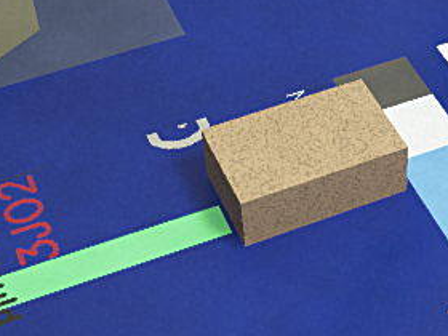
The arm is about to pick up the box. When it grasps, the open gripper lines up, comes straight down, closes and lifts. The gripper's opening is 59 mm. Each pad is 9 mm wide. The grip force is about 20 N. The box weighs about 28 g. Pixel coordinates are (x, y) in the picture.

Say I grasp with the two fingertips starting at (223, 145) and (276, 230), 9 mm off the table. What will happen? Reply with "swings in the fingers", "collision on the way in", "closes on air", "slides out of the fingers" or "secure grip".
secure grip
